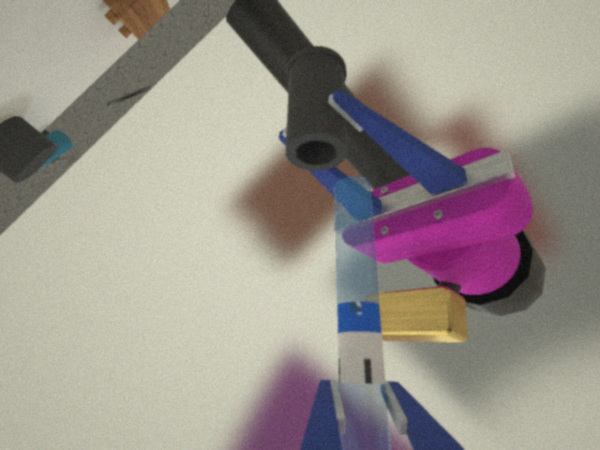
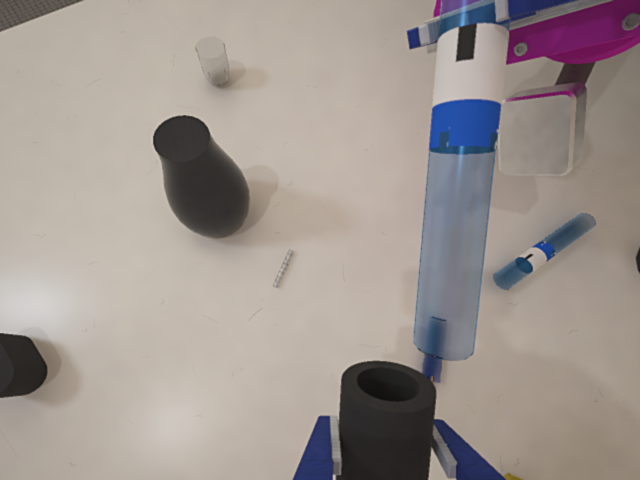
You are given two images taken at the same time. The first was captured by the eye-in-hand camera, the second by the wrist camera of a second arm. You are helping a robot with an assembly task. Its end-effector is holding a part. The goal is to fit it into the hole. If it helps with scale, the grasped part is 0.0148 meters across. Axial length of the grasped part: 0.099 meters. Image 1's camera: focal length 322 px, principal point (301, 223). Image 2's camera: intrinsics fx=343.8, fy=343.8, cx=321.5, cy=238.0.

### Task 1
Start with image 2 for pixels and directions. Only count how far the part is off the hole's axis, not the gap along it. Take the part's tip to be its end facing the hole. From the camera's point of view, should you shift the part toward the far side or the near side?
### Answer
The far side
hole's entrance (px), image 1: (316, 153)
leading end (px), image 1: (352, 184)
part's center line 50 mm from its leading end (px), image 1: (358, 307)
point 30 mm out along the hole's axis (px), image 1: (315, 215)
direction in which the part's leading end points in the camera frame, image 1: [0.02, -0.91, 0.40]
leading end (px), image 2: (442, 348)
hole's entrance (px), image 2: (387, 383)
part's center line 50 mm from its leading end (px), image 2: (461, 147)
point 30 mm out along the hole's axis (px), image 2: (395, 282)
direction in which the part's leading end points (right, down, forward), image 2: [-0.05, 0.99, 0.13]
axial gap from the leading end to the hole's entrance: 16.0 mm
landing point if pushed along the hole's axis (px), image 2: (436, 406)
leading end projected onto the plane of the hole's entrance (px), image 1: (350, 153)
